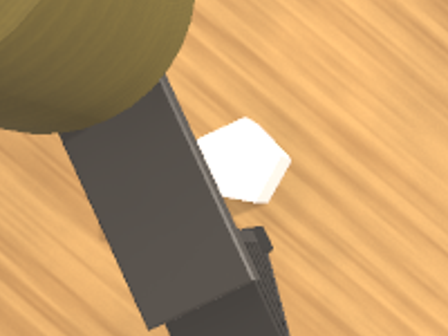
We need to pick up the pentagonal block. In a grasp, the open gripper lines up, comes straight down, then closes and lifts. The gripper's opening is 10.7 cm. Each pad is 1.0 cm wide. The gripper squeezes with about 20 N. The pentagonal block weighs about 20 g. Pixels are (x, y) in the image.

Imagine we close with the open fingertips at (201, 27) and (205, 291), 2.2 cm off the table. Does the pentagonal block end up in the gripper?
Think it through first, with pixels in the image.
Way in: clear.
The fingers overlap it by 0.7 cm from their tips.
Width at the pads: 2.3 cm
Once gripped, the pads press on it about 20° from head-on.
Weight: about 20 g
Center of mass: (243, 163), 1.3 cm horizontally from the middle of where it's gripped
The pads can hold that.
Answer: Yes
